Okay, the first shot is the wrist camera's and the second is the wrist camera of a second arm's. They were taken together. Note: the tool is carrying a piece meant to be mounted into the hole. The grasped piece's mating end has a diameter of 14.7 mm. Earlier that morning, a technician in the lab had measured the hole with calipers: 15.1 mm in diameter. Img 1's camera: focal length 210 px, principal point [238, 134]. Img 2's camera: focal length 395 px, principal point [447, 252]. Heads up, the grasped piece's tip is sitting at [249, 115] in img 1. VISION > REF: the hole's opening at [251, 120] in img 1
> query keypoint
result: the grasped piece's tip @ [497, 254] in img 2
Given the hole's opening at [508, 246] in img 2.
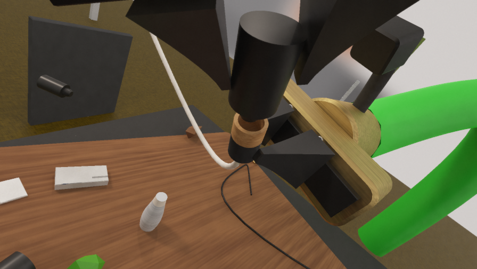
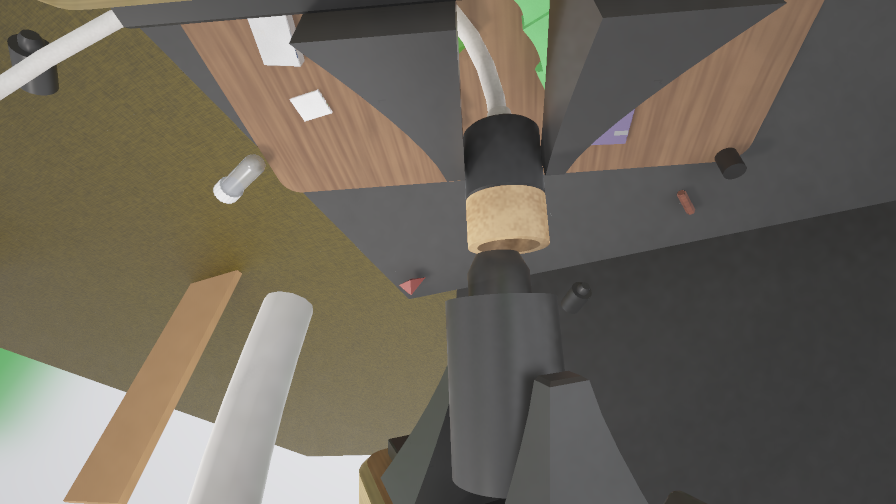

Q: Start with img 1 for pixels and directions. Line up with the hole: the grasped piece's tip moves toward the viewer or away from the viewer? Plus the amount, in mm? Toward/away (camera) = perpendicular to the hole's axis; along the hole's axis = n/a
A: toward, 2 mm
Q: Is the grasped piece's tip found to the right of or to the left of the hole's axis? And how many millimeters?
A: left, 2 mm
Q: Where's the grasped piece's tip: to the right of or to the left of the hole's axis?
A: left
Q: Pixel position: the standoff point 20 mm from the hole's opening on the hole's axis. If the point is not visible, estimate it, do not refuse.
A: [259, 92]
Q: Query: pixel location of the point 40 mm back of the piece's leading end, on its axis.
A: [268, 47]
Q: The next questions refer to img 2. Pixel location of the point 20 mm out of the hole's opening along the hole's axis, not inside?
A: [514, 331]
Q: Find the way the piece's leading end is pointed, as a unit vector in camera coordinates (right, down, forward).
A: [-0.04, -0.98, 0.22]
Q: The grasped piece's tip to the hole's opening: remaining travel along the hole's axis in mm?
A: 2 mm
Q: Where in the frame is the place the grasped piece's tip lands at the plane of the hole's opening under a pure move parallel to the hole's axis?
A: [496, 247]
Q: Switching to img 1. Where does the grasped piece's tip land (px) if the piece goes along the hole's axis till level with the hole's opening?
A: [248, 117]
